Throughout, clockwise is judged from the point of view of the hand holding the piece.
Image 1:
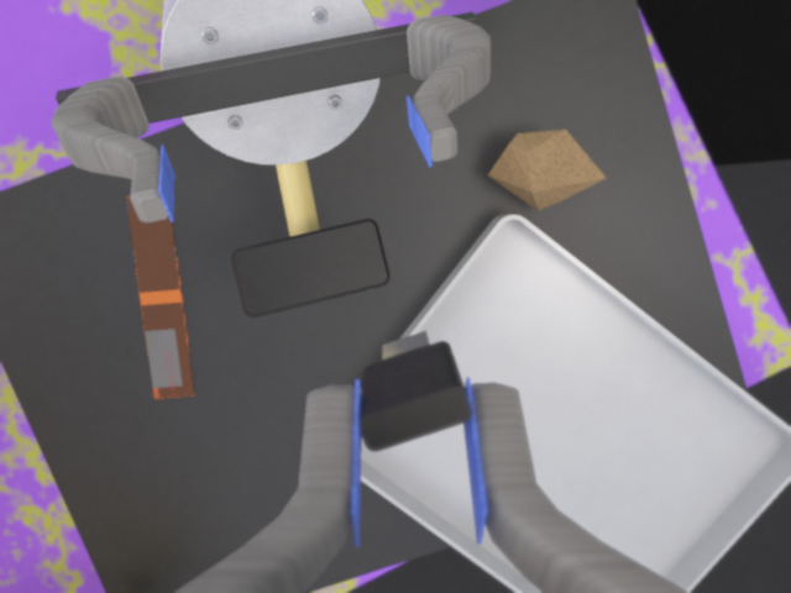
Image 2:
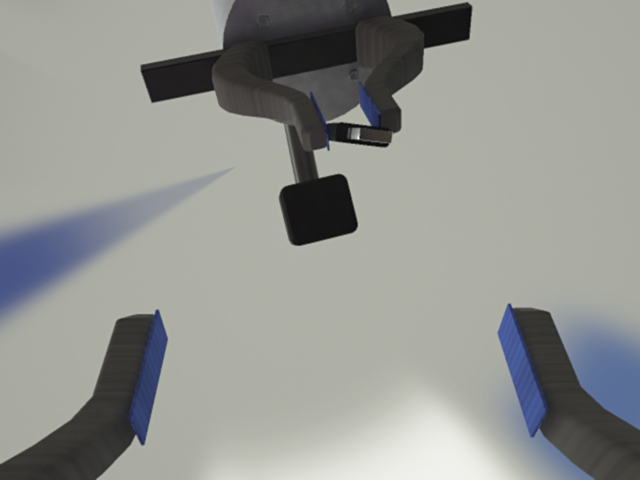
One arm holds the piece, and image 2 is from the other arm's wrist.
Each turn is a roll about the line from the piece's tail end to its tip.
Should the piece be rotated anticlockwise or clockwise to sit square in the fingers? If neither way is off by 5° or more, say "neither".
Clockwise
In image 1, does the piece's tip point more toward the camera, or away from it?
Away
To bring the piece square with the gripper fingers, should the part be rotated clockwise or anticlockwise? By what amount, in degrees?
18.4° clockwise
